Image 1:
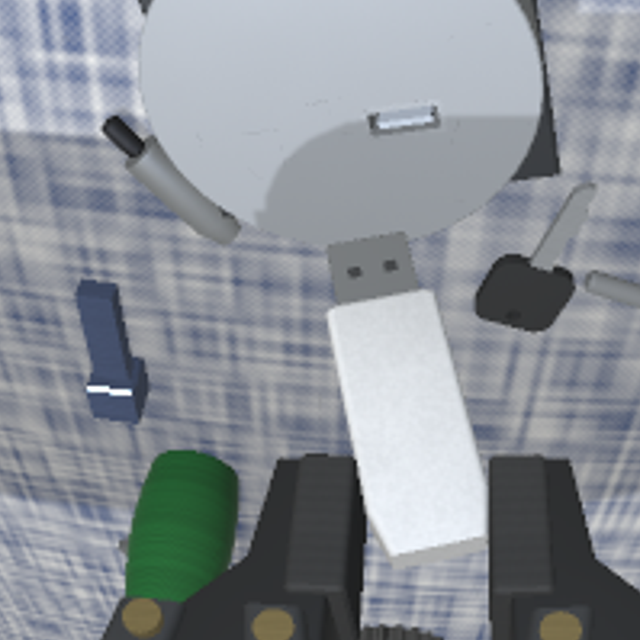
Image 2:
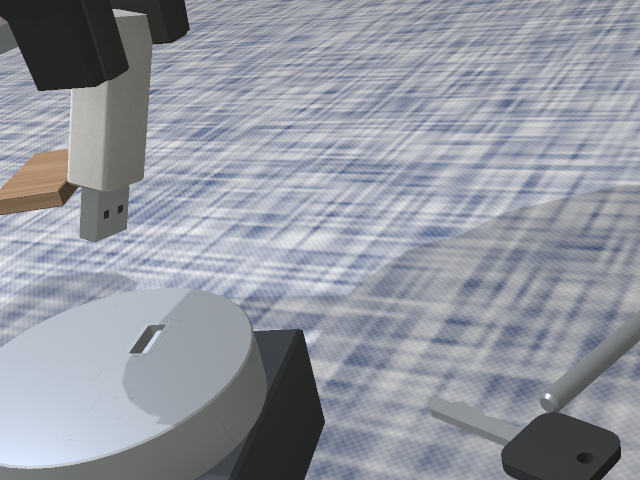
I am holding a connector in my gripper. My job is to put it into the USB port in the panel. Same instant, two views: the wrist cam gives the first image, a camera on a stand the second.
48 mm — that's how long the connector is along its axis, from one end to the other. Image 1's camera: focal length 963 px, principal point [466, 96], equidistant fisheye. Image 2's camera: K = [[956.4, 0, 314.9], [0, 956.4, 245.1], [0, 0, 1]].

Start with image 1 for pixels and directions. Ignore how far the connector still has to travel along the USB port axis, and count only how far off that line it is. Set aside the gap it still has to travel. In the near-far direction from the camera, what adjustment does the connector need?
Move it nearer the camera.
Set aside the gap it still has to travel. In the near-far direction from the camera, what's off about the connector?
It's too far from the camera.
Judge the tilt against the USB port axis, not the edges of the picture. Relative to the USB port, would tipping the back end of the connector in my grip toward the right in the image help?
No
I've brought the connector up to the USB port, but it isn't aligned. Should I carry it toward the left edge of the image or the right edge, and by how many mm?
The right edge, 4.1 mm
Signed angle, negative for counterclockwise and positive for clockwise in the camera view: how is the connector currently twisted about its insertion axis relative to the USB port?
9°
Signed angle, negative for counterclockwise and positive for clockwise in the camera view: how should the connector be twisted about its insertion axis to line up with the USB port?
-9°
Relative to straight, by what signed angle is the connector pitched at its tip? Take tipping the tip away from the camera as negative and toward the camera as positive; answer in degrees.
+12°
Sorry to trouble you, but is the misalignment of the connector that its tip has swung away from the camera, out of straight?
No
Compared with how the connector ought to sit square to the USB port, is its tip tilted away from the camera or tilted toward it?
Toward it
